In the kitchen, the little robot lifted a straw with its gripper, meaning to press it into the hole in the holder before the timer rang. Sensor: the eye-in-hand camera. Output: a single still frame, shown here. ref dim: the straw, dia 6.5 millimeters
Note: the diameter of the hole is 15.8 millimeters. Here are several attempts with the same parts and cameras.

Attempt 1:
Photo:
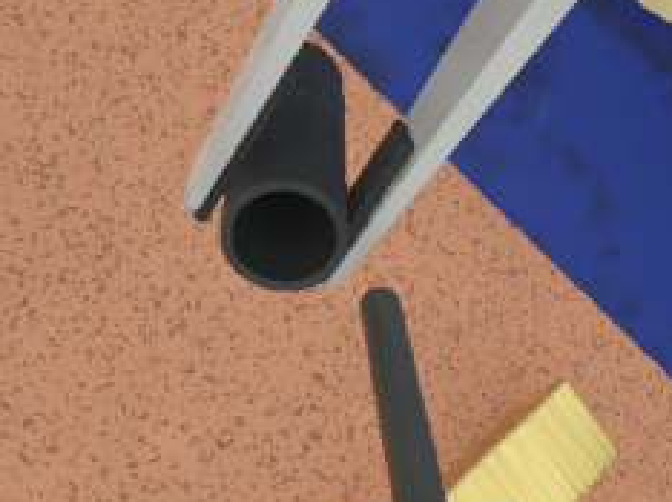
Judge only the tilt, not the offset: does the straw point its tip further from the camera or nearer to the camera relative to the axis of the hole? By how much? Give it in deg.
further, 4°
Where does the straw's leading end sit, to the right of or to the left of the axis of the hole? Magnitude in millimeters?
right, 14 mm
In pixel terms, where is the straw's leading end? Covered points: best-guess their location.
(380,305)

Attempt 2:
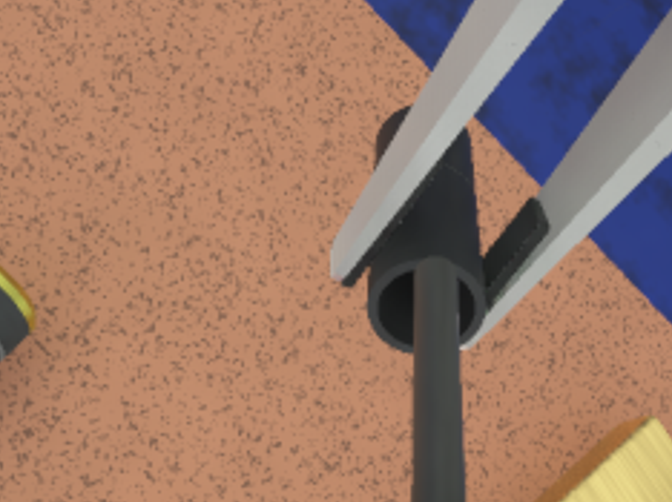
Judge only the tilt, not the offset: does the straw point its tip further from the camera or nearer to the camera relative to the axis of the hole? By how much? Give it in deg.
0°
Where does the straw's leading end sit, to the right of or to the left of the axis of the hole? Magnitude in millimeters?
right, 2 mm
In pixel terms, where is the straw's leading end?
(435,274)

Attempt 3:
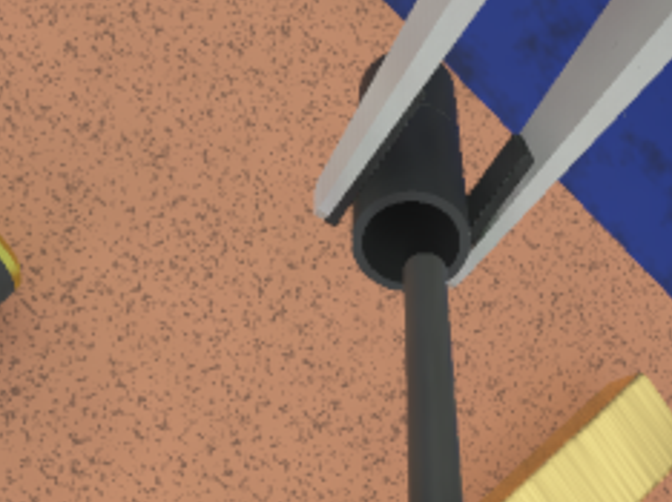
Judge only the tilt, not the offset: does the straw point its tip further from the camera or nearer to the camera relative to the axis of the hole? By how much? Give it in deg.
0°
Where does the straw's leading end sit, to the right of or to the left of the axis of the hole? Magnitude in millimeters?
right, 2 mm
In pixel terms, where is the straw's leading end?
(424,271)

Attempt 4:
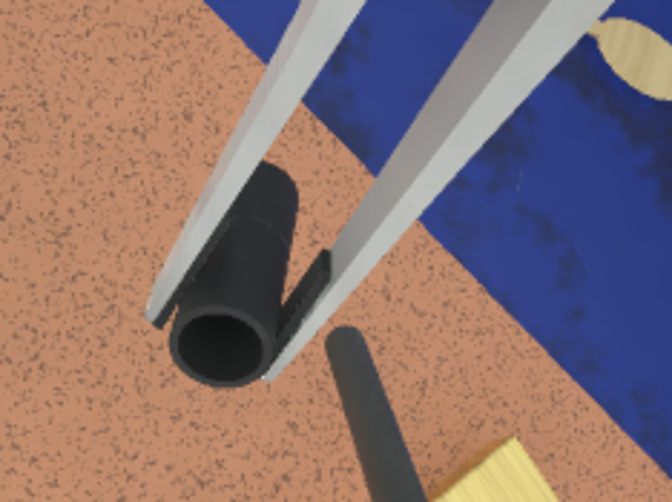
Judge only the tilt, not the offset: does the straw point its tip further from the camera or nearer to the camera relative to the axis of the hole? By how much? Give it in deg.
further, 14°
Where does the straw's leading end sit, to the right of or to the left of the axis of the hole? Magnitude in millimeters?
right, 21 mm
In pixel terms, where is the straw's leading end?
(344,344)

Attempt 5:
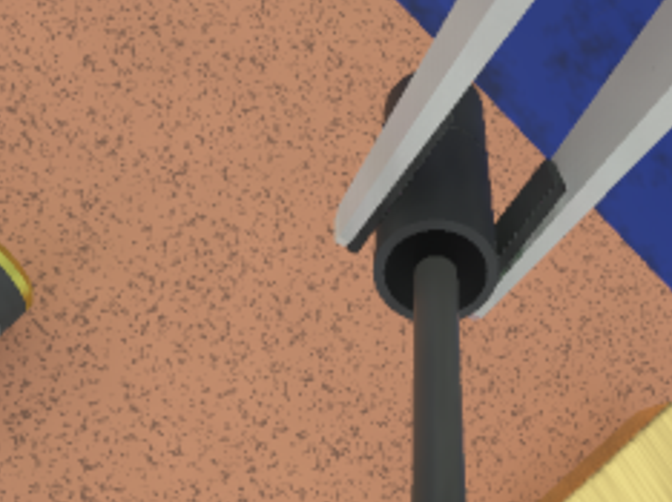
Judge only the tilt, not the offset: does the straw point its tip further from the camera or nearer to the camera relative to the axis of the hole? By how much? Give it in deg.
0°
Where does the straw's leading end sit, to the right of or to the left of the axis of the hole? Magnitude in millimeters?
0 mm
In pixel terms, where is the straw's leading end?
(435,274)

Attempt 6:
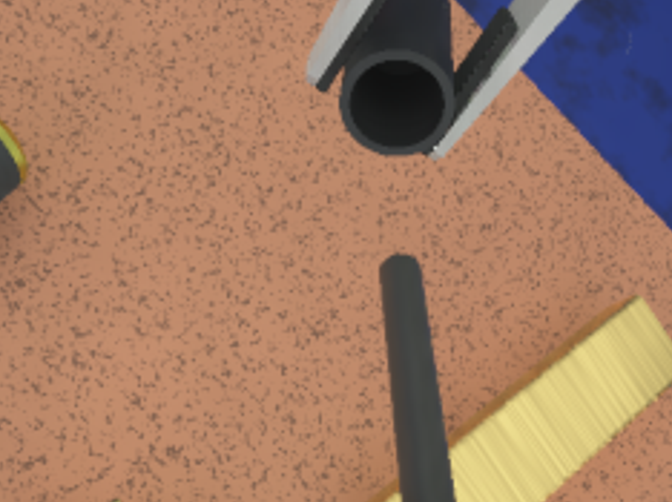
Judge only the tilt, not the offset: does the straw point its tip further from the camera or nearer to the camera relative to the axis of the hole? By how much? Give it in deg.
0°
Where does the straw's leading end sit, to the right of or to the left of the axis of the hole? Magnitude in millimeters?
right, 2 mm
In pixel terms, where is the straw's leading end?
(400,271)

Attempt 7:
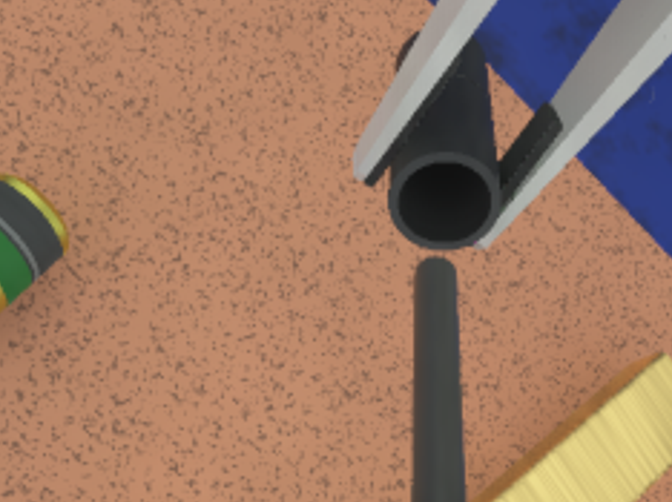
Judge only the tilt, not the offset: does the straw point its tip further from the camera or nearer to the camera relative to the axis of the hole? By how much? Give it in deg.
0°
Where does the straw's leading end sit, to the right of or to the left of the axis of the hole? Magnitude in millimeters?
left, 2 mm
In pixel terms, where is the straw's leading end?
(435,274)

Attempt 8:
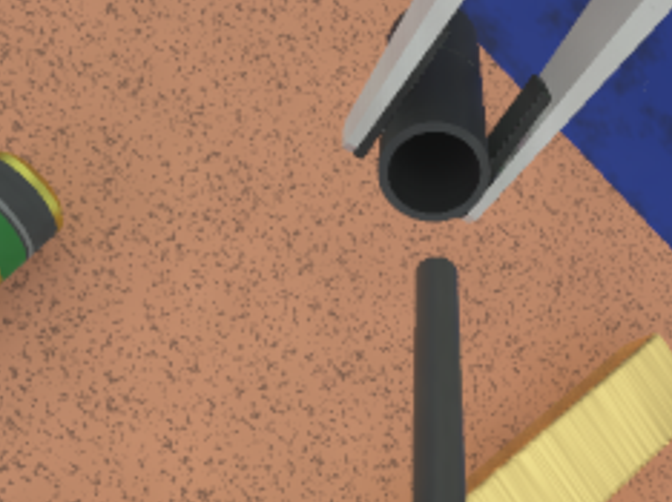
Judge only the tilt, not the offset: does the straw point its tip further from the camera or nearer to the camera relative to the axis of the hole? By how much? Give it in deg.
0°
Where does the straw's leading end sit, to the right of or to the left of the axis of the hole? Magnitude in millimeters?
0 mm
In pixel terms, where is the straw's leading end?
(436,274)
